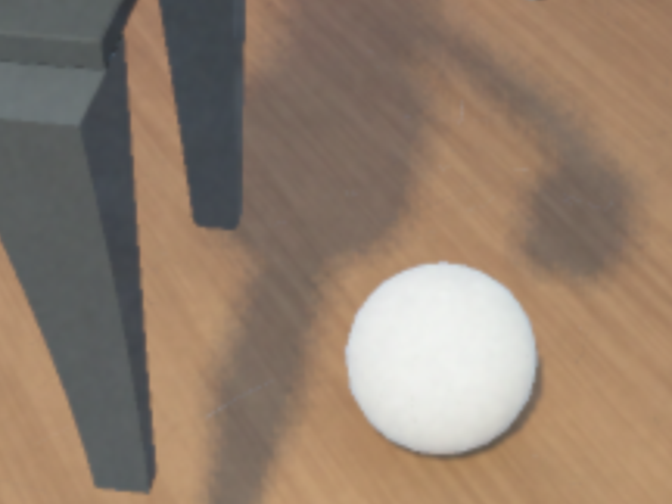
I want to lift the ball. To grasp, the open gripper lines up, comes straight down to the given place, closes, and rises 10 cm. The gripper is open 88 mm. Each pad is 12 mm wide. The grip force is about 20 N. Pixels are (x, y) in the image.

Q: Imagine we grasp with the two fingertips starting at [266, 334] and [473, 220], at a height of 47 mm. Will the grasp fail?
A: Yes.
